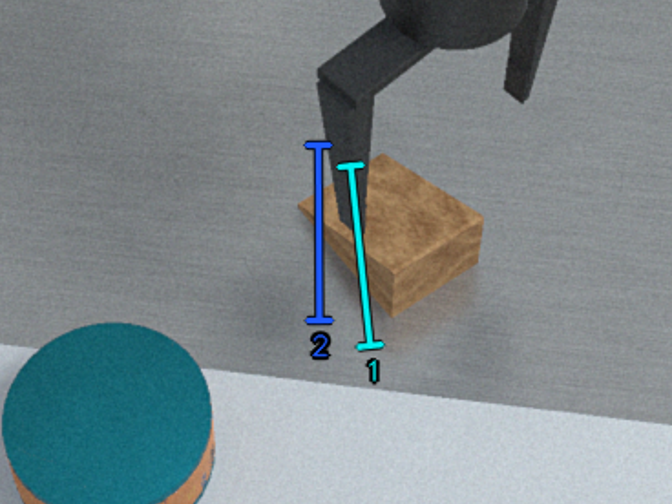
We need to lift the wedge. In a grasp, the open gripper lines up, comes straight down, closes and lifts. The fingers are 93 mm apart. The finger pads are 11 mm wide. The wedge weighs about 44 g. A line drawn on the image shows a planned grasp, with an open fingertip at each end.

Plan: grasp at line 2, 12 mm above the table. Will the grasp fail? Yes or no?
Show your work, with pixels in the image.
Open fingertips: (318, 145) and (319, 320)
Way in: clear.
The fingers overlap it by 4 mm from their tips.
They meet a corner or a slope.
That's too steep for friction to hold.
Answer: Yes
